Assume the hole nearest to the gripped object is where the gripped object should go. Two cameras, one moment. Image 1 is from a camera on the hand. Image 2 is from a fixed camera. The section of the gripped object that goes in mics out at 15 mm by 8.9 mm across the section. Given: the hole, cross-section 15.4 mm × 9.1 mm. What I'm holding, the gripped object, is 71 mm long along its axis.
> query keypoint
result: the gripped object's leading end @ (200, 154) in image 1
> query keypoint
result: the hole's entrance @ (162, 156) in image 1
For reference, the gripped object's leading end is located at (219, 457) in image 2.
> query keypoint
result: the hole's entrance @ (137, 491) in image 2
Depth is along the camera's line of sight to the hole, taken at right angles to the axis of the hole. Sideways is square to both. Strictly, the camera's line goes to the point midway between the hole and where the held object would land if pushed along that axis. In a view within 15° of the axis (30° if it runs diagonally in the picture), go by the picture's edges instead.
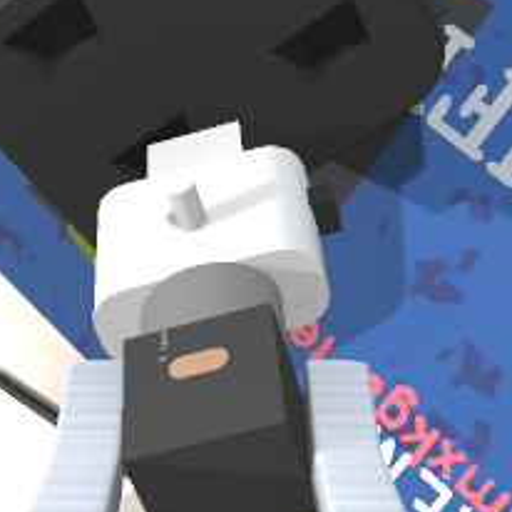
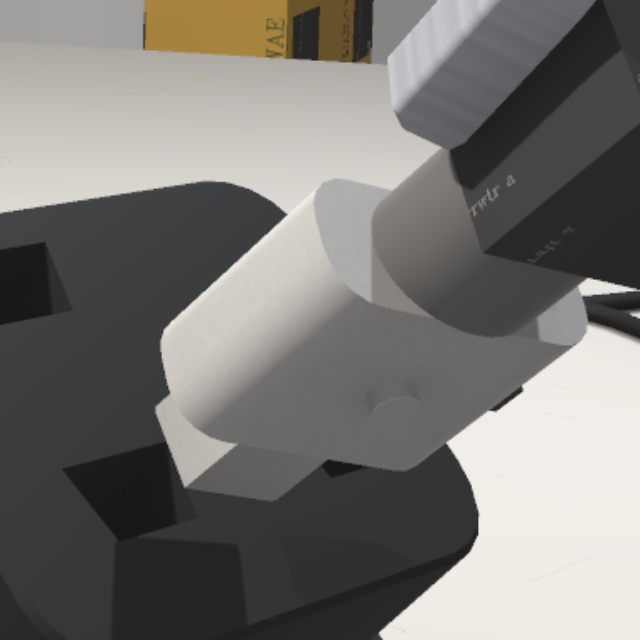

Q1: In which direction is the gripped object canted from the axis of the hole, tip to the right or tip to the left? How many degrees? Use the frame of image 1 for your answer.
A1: left, 3.0°
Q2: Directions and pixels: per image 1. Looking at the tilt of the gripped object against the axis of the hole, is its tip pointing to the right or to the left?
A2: left
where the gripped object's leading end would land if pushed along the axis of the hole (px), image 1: (201, 137)
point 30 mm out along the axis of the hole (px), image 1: (154, 257)
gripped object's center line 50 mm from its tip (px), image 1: (215, 367)
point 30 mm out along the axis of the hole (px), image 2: (296, 322)
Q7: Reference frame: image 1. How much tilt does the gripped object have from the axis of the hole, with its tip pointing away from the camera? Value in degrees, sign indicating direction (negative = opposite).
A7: -4.0
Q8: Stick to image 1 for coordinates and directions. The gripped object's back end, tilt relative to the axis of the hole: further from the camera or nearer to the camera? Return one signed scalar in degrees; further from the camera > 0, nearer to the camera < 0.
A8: 4.0
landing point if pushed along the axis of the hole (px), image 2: (191, 487)
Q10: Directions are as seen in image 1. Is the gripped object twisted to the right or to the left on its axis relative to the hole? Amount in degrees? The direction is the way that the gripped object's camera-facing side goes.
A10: right, 20.6°
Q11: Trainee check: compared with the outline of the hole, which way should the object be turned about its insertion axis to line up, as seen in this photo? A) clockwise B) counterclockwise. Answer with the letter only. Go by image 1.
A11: B
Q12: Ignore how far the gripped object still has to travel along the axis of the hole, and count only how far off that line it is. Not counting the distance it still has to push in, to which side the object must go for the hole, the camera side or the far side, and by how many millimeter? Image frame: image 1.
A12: To the far side, 3.8 mm.
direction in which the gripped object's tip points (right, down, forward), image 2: [-0.51, 0.59, 0.63]
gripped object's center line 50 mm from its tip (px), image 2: (535, 195)
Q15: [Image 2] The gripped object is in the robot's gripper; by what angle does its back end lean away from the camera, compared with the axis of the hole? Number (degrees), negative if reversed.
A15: -2.1
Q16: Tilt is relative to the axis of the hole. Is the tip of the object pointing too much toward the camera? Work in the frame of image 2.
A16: No
